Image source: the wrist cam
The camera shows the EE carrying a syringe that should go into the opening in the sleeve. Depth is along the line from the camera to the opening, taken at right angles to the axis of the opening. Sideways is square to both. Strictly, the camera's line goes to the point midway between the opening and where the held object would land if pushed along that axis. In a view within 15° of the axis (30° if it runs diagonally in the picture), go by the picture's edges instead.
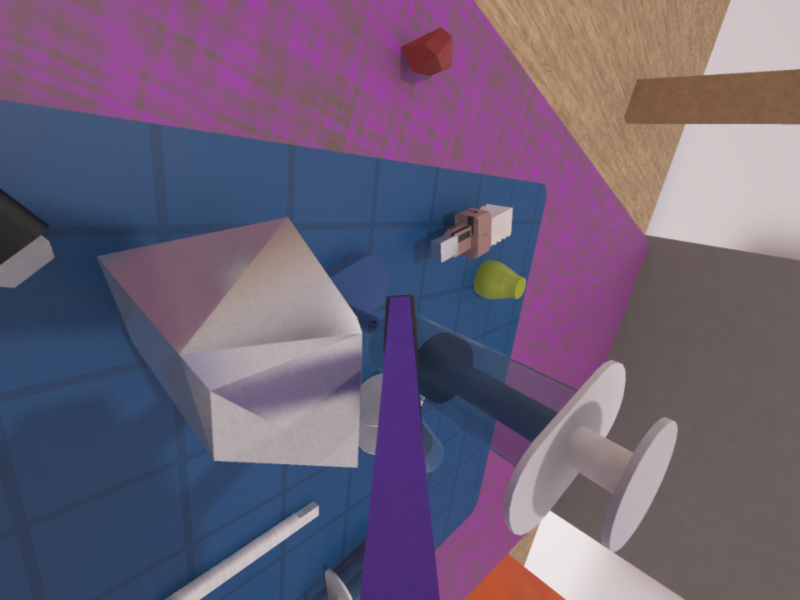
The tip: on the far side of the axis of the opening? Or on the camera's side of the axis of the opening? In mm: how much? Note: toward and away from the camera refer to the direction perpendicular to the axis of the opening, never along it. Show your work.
Tip at (371, 326), opening at (373, 325)
Gap along the axis ≈ 0.4 mm
Pushed straight in, it lands at (371, 325)
Its miss has a component of 1.5 px towards the camera
Scale that way ≈ 1.67 px/mm
Offset = 1.5 / 1.67 = 0.9 mm
So: 0.9 mm to the camera's side
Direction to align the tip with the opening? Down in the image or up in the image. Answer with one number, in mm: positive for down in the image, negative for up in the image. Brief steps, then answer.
Tip at (371, 326), opening at (373, 325)
Gap along the axis ≈ 0.4 mm
Pushed straight in, it lands at (371, 325)
Its miss has a component of 1.5 px down in the image
Scale that way ≈ 2.56 px/mm
Offset = 1.5 / 2.56 = 0.6 mm
So: -0.6
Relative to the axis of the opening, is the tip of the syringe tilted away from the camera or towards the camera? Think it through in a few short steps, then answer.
If it were straight, the syringe would be seen about 49° from end-on
It's seen about 41° from end-on
Its tail end leans 49 - 41 = 8° towards the camera, so its tip points away from the camera
So: Away
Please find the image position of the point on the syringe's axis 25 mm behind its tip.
(412, 350)
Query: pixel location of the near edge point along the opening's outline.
(369, 323)
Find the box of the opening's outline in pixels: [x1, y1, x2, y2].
[369, 320, 377, 330]
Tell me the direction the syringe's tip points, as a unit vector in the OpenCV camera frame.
[-0.62, -0.28, 0.74]
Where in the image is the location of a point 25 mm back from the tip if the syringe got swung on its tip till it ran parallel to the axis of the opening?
(420, 350)
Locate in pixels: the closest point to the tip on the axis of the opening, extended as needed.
(373, 325)
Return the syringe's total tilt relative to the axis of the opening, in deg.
9
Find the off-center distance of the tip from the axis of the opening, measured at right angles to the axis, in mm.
1.1
